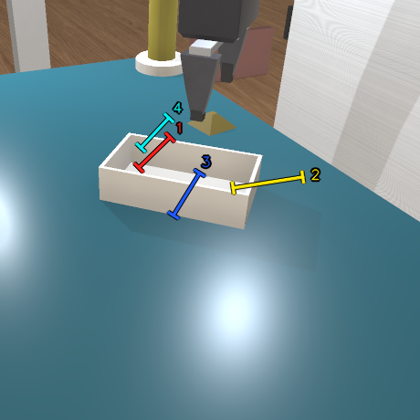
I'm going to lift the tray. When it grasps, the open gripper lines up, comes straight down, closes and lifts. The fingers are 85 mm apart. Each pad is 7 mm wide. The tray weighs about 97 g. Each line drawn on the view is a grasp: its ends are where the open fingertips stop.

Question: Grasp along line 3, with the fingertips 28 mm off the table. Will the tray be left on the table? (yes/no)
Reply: no
